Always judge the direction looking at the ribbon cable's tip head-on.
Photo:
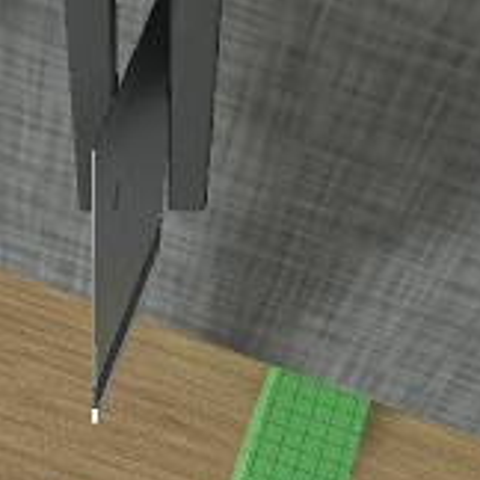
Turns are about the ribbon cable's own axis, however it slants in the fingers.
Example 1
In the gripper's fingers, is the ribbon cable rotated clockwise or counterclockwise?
counterclockwise
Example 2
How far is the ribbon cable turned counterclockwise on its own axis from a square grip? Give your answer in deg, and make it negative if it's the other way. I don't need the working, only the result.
19
